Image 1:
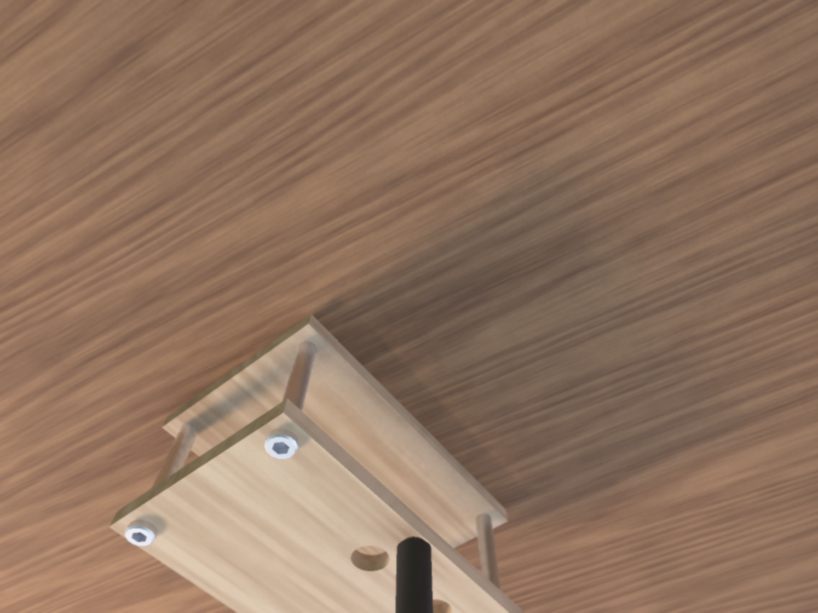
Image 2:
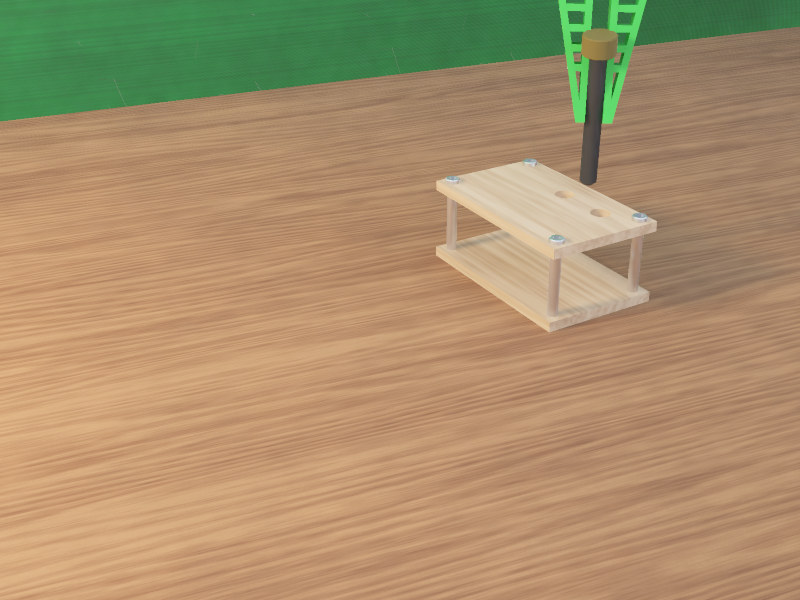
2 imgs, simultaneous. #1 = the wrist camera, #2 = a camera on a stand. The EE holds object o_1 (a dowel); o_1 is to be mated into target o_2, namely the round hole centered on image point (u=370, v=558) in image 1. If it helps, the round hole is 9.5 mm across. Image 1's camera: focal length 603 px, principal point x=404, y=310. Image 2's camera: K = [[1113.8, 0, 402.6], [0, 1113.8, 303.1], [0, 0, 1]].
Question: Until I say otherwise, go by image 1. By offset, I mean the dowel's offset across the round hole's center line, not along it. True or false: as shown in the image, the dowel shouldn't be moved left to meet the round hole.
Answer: False
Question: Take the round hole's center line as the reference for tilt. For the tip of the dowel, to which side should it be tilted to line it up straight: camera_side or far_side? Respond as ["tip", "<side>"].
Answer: ["tip", "far_side"]
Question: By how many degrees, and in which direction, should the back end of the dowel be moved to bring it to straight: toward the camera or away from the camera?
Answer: 6.9°, toward the camera
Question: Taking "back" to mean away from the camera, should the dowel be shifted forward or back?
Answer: back
